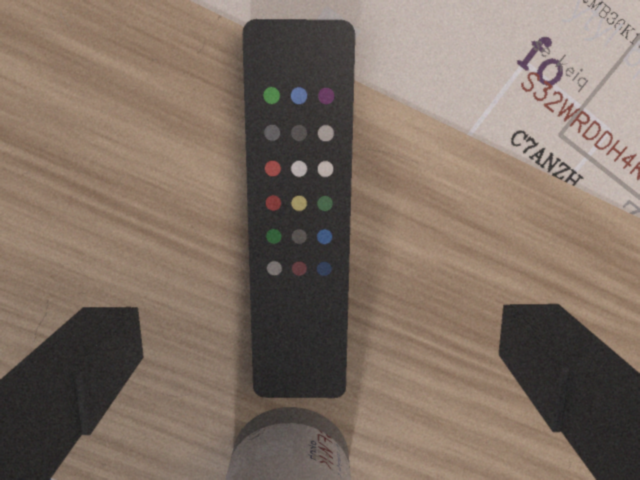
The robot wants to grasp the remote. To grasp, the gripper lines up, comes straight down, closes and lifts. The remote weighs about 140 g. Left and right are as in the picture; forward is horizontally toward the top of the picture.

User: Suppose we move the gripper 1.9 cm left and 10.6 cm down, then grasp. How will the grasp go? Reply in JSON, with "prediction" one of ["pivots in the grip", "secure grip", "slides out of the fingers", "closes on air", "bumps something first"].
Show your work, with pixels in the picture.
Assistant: Open fingertips: (177, 238) and (388, 236)
Their height above the table: 0.9 cm
Way in: clear.
The fingers overlap it by 1.1 cm from their tips.
Width at the pads: 4.7 cm
Once gripped, the pads press on it head-on.
Weight: about 140 g
Center of mass: (300, 223), 0.7 cm horizontally from the middle of where it's gripped
The pads can hold that.
Answer: {"prediction": "secure grip"}

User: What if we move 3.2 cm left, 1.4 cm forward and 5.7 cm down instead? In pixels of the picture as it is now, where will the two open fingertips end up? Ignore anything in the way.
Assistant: (107, 236) and (373, 234)

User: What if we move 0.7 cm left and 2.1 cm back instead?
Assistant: (124, 393) and (469, 391)

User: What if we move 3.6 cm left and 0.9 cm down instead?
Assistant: (34, 319) and (372, 316)

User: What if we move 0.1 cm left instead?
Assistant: (137, 331) and (496, 328)

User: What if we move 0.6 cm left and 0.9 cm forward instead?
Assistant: (118, 304) and (482, 301)

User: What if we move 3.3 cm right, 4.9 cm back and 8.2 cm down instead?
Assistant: (279, 348) and (499, 346)

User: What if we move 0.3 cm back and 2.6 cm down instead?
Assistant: (168, 306) and (472, 304)

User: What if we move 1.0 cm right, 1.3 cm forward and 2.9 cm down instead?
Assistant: (195, 258) and (502, 256)
